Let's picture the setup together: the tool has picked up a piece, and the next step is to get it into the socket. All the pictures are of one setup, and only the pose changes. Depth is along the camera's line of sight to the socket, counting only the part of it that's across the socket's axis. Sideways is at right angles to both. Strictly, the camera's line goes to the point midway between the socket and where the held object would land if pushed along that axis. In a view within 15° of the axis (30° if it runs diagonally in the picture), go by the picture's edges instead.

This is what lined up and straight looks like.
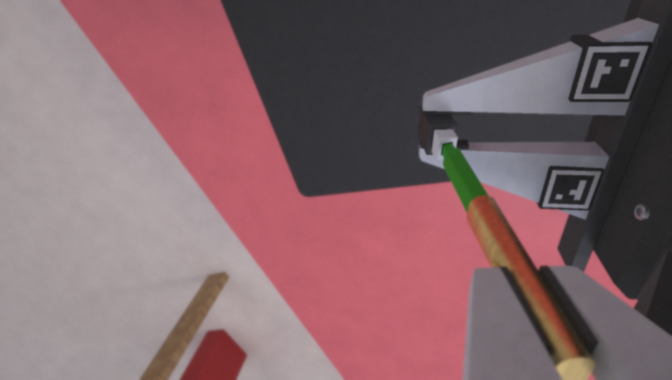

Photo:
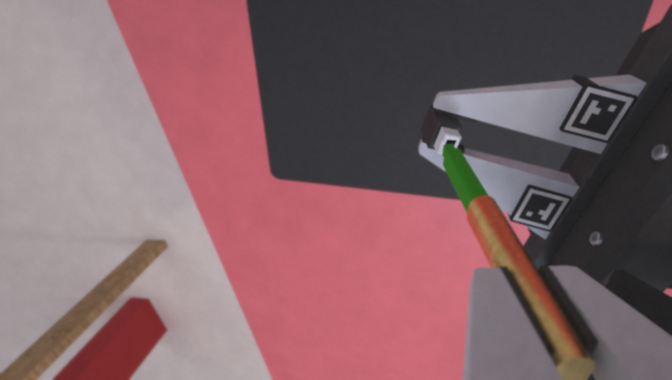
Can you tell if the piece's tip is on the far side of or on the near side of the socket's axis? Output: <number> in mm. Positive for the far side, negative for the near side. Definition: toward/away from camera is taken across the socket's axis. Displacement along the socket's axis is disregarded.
-6

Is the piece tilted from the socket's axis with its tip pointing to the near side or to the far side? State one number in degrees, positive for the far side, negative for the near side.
-1.1

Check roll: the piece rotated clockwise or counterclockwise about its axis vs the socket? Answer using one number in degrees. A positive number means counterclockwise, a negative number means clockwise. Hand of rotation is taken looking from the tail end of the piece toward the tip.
14.6
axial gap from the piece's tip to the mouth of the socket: 11 mm

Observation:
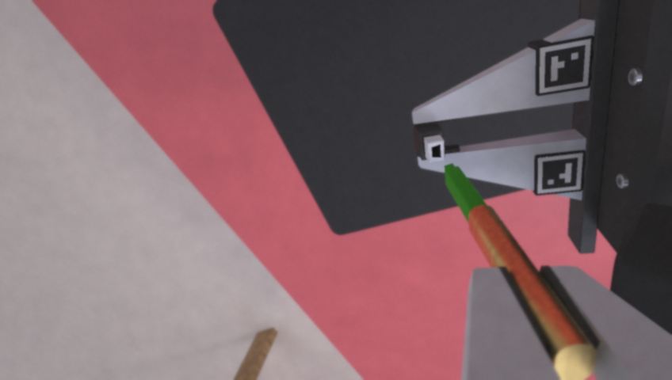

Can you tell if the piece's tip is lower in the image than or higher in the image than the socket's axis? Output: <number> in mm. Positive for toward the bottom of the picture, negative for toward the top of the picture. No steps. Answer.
0

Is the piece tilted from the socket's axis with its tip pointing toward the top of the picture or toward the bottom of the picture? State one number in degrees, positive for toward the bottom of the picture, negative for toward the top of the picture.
0.0

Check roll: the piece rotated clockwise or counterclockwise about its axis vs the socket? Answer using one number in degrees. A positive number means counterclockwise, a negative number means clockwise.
0.0
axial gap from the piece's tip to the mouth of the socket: 18 mm

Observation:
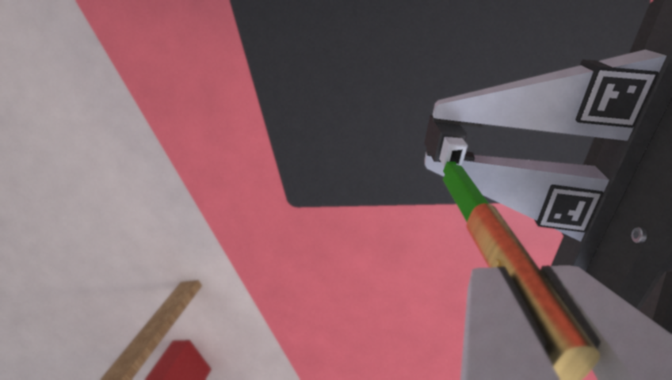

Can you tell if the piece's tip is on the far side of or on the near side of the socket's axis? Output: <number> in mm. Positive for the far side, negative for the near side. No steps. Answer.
2

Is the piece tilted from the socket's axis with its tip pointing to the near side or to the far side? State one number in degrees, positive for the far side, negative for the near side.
3.0

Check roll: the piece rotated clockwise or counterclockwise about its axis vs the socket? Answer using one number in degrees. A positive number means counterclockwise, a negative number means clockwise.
-9.2
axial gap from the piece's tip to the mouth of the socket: 0 mm

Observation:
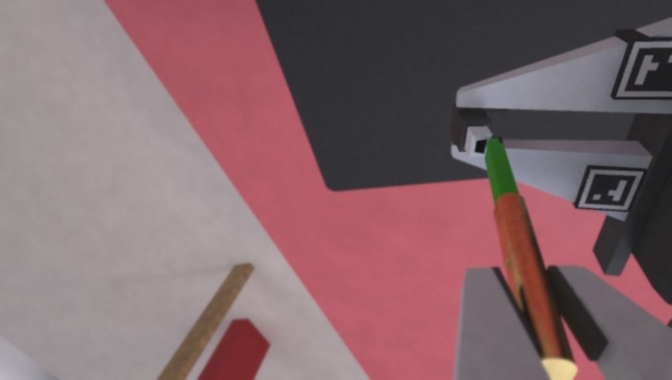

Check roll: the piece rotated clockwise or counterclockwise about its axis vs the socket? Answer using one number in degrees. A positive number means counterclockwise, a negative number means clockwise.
-1.0
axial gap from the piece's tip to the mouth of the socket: 0 mm
